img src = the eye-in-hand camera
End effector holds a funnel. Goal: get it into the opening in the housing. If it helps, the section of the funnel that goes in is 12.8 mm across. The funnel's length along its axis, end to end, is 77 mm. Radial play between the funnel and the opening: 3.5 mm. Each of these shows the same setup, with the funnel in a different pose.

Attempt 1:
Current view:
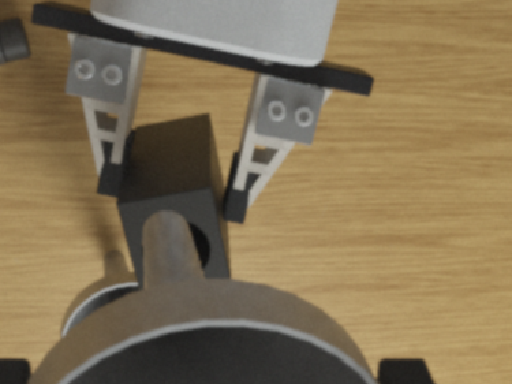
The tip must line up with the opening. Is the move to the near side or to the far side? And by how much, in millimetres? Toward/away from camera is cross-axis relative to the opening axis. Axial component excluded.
far side, 27.0 mm
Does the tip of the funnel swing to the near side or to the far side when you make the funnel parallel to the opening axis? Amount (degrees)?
near side, 1 degree
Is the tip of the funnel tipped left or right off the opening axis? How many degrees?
left, 7 degrees
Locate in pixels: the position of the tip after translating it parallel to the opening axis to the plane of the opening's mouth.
(172, 162)
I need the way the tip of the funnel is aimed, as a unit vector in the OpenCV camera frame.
[-0.12, -0.39, 0.91]
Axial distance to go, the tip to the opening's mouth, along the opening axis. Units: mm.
42.9 mm

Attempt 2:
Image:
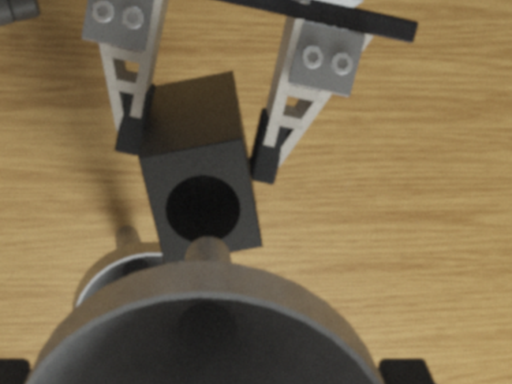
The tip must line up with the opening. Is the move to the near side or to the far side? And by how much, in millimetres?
far side, 1.9 mm
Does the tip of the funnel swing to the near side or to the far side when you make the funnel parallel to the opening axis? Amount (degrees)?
near side, 7 degrees
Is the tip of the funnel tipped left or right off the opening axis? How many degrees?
right, 1 degree
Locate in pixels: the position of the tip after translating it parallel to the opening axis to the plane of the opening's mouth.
(207, 203)
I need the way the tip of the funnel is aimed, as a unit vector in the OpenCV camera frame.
[0.01, -0.29, 0.96]
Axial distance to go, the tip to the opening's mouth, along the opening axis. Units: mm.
30.3 mm

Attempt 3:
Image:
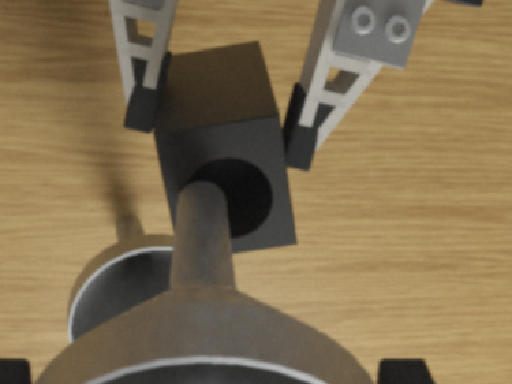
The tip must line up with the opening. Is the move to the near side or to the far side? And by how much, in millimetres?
far side, 0.7 mm
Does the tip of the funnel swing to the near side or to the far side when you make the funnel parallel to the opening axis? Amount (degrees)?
far side, 7 degrees
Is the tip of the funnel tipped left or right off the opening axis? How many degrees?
0 degrees
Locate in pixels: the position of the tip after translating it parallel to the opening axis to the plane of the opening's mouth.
(201, 197)
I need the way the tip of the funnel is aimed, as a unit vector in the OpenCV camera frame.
[-0.01, -0.51, 0.86]
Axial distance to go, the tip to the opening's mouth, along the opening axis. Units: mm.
2.4 mm
